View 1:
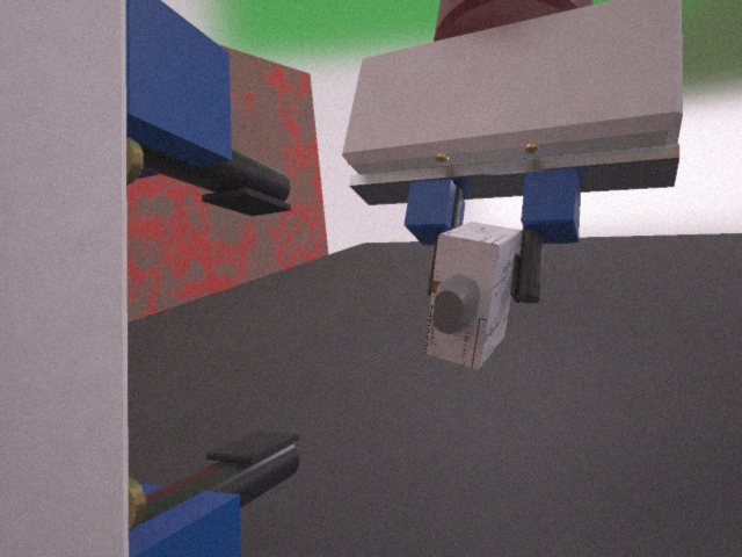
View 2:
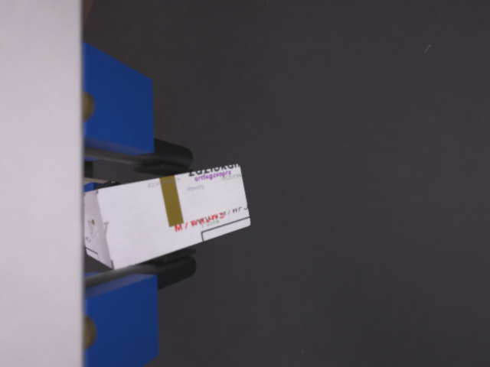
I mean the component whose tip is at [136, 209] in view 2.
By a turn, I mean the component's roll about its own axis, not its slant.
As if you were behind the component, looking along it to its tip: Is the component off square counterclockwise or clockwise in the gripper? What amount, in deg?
11.0 degrees counterclockwise
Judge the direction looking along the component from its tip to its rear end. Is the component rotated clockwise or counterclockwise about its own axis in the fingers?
Clockwise
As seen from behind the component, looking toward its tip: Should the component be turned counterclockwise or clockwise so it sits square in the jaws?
Clockwise
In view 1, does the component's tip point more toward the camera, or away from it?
Toward
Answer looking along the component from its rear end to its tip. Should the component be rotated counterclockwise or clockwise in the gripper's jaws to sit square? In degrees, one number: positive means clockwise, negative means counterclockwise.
11.0
